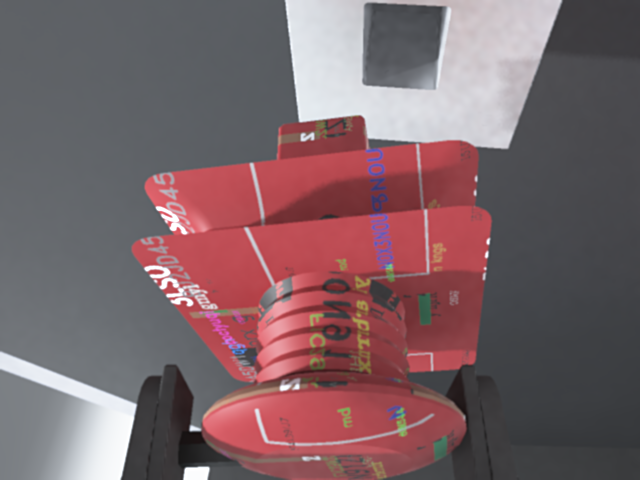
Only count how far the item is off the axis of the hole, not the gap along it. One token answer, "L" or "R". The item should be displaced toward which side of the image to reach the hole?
R
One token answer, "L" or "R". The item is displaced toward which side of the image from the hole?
L
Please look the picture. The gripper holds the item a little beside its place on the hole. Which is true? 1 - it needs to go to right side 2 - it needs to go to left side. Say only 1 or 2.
1
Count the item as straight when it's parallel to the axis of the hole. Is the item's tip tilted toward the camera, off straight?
No.
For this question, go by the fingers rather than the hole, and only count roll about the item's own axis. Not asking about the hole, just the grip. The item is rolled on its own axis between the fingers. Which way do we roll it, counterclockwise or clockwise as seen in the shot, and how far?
Clockwise, 10°
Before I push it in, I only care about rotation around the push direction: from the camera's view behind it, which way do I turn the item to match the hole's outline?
Clockwise
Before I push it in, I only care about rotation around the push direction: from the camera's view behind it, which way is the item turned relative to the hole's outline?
Counterclockwise
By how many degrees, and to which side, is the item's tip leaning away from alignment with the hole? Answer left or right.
8 degrees, left
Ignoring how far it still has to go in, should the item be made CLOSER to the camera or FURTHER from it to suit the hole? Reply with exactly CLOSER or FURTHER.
CLOSER
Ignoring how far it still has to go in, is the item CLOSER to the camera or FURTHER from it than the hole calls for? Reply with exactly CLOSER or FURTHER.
FURTHER
